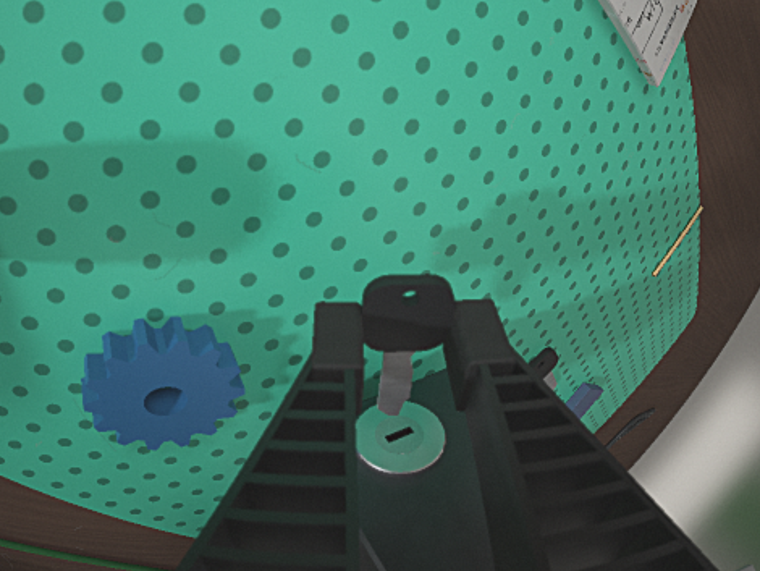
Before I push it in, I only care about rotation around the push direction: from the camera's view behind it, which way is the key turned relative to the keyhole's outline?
Clockwise
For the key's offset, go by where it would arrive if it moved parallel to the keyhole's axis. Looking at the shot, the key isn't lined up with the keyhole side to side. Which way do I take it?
Right
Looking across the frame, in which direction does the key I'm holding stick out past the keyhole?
To the left.
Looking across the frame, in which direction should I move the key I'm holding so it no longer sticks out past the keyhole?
To the right.
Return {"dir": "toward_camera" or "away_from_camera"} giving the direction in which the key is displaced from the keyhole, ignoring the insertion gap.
{"dir": "toward_camera"}
